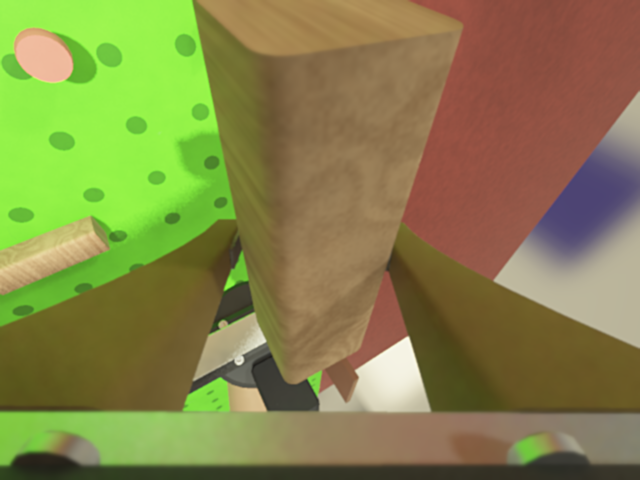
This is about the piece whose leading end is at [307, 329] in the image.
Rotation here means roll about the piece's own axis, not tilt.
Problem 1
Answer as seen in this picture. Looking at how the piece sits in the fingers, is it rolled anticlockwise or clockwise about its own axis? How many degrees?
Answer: Anticlockwise, 29°

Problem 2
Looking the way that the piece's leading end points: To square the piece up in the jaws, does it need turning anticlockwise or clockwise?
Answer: Clockwise
